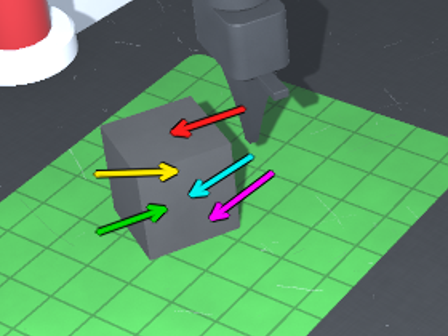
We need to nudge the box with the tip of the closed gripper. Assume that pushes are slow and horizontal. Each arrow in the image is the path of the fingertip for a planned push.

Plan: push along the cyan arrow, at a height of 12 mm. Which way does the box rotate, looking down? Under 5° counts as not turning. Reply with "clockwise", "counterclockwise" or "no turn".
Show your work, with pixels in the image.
The push goes from [250, 156] to [192, 194].
In the image, it goes mostly left.
The center of mass is at [170, 177]. Projected to the push's height, it's at [174, 204].
The push's line passes through the center of mass.
Pushing left, through the center of mass, slides it with almost no turn.
Answer: no turn
